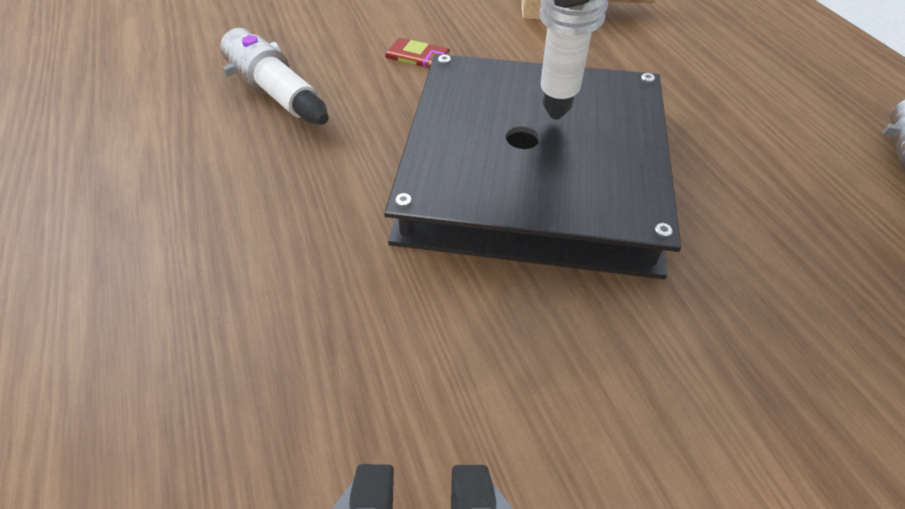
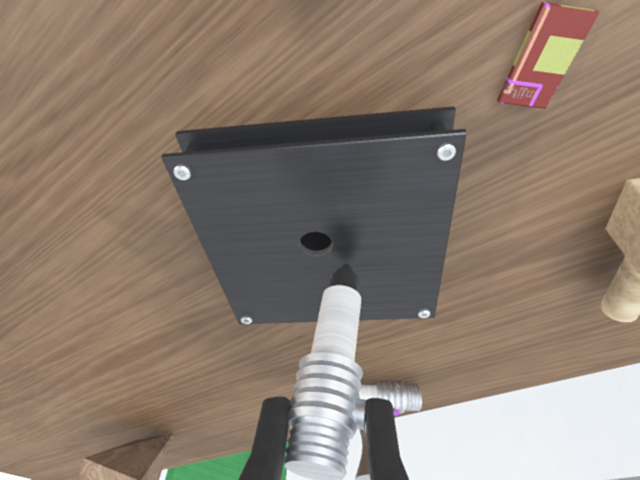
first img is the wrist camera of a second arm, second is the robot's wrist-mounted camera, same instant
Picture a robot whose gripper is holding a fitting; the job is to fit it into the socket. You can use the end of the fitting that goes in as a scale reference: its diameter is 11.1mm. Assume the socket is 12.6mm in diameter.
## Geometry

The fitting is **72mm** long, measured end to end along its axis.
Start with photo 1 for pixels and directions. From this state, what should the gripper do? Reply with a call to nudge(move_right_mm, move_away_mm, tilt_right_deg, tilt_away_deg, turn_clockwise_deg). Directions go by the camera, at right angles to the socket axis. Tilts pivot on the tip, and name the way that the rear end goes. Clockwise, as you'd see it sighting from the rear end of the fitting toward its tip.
nudge(-10.8, -11.6, 1, 8, 0)
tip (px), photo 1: (555, 115)
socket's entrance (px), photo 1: (523, 137)
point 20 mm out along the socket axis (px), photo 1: (528, 92)
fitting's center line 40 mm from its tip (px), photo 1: (570, 23)
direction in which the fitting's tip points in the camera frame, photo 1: [0.04, 0.51, 0.86]
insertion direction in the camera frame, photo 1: [0.00, 0.62, 0.78]
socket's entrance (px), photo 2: (315, 244)
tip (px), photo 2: (346, 268)
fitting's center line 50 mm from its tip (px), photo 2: (327, 389)
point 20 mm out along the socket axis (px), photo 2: (313, 284)
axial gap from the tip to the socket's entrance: 3.1 mm
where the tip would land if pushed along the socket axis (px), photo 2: (346, 262)
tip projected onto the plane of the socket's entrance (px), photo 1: (554, 121)
